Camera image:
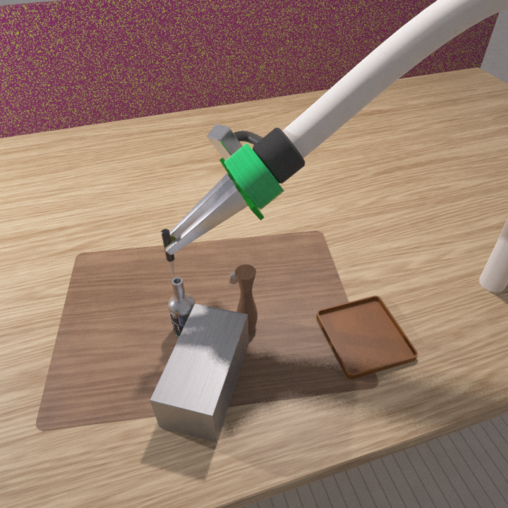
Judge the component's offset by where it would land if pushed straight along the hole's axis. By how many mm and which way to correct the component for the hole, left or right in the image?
2.7 mm right
